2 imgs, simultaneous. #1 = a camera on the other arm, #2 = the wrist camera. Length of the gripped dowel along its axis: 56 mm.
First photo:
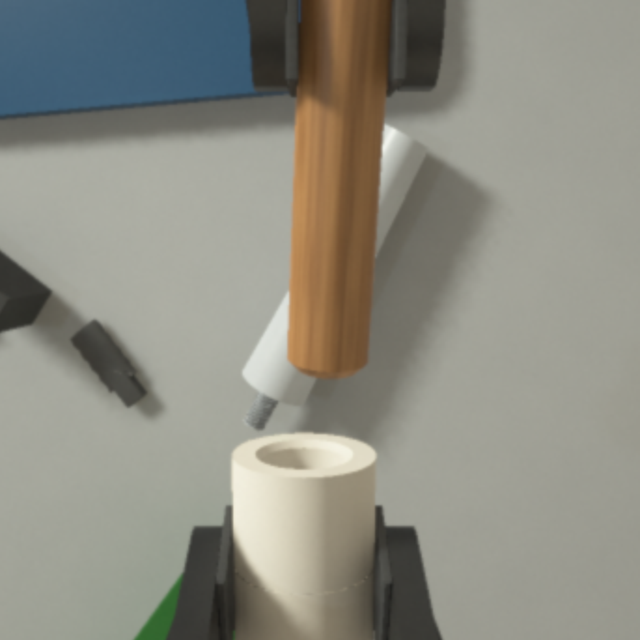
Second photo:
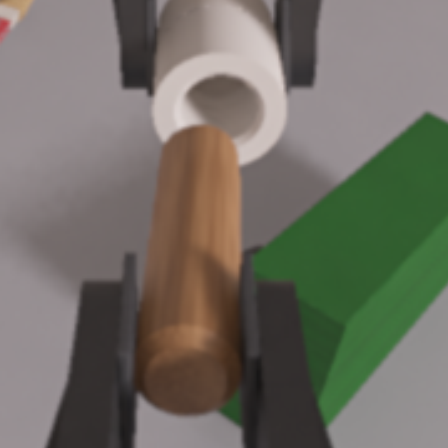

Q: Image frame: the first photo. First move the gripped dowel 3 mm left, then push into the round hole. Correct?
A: No. Swing the gripped dowel's back end 2 degrees left and 7 degrees farther from the camera, pivoting on its tip. Then make that move, and push it straight in.
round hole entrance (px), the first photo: [304, 453]
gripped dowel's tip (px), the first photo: [327, 369]
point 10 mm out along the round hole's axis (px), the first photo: [304, 391]
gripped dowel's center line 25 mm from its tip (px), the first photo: [335, 203]
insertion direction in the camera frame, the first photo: [0.00, 0.98, 0.20]
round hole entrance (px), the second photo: [219, 112]
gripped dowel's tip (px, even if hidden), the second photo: [199, 155]
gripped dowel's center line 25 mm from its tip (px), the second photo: [194, 237]
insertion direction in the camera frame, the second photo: [0.01, -0.45, 0.89]
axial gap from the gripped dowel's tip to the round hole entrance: 13 mm
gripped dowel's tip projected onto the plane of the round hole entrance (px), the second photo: [199, 111]
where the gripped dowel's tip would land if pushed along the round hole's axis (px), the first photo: [326, 453]
